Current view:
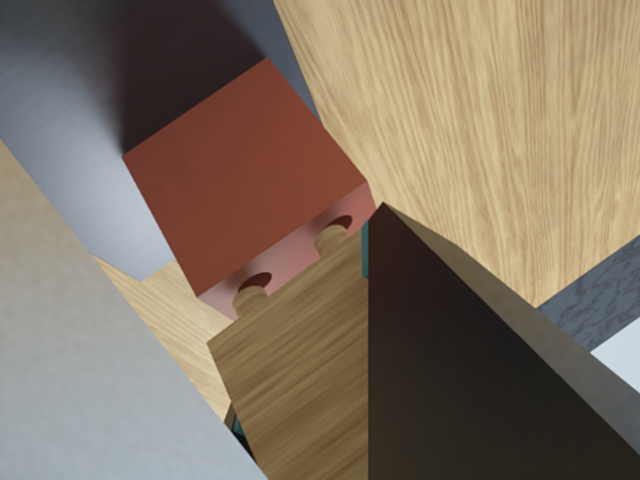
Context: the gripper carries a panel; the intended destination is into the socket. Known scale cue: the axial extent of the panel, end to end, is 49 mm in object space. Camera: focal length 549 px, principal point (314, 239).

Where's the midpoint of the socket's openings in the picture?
(295, 256)
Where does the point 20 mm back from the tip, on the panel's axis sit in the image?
(330, 336)
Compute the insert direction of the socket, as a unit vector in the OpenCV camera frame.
[-0.51, -0.74, 0.44]
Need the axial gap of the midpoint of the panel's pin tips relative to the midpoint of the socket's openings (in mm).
2.0
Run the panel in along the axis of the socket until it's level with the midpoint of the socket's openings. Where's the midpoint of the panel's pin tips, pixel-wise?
(283, 260)
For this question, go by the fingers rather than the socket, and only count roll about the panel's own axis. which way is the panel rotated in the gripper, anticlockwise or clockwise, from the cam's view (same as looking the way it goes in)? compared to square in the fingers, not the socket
clockwise
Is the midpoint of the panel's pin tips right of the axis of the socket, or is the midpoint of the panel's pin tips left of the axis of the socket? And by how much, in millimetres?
2.7 mm left
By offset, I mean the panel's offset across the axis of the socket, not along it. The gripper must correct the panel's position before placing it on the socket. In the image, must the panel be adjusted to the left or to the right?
To the right
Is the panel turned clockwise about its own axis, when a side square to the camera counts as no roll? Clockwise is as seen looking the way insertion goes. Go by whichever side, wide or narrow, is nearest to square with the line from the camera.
no
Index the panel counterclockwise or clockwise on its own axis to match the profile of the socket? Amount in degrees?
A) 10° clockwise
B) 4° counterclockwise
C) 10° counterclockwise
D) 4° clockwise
D
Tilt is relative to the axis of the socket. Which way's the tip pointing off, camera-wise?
Away from the camera.
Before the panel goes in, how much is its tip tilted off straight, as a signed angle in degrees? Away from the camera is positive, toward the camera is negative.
+13°
